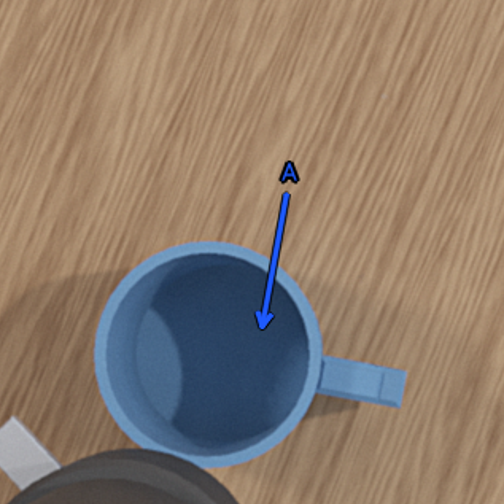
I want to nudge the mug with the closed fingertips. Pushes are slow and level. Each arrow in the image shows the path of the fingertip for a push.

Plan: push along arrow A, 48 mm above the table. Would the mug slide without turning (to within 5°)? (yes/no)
no
